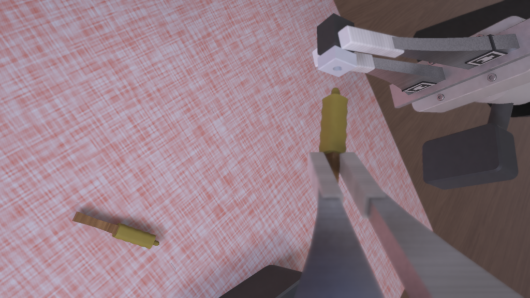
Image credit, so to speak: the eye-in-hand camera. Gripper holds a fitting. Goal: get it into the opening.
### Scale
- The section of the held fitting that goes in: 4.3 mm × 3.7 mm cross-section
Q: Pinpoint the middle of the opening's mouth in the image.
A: (337, 68)
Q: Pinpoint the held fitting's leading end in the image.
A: (335, 88)
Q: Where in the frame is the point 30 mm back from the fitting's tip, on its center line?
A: (332, 150)
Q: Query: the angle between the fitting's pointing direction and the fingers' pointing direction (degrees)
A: 50.6°
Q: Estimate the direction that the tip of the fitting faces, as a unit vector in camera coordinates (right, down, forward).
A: [0.12, -0.93, 0.35]
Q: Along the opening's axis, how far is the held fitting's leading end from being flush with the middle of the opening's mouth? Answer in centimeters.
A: 1.4 cm
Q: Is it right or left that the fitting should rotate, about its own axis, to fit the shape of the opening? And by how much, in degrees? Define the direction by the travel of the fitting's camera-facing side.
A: Hard to tell from this view: somewhere between 42.0° left and 6.0° right. I'd look again from closer, or from another side.
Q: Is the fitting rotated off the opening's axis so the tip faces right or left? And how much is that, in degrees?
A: Right, 4.7°
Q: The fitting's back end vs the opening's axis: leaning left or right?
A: Left
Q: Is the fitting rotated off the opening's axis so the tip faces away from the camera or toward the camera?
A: Away
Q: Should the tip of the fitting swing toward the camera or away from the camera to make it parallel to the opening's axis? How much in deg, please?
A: Toward, 4.7°
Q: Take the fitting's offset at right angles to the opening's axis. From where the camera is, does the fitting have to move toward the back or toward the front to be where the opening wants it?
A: back
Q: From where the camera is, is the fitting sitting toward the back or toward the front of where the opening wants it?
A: front
